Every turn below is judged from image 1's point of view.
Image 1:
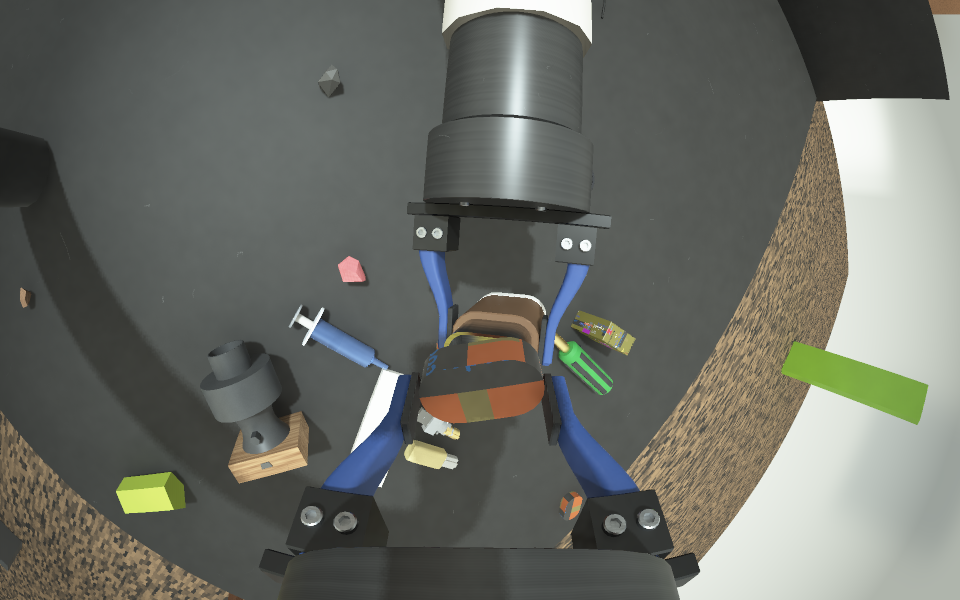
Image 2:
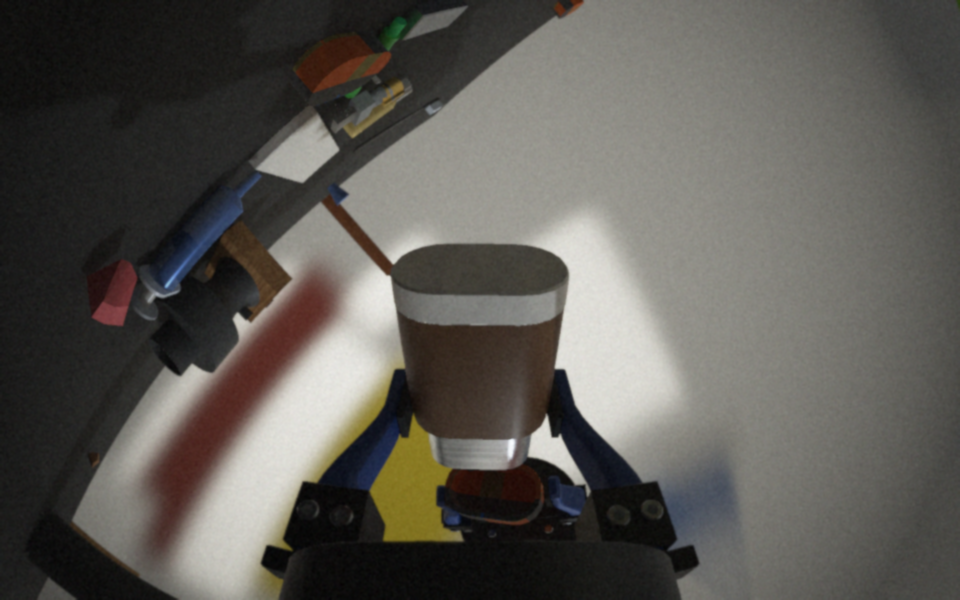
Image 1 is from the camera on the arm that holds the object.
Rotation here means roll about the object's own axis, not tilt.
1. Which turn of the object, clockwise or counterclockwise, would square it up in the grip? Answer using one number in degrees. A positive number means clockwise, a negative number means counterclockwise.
12
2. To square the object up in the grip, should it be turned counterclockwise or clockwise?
clockwise
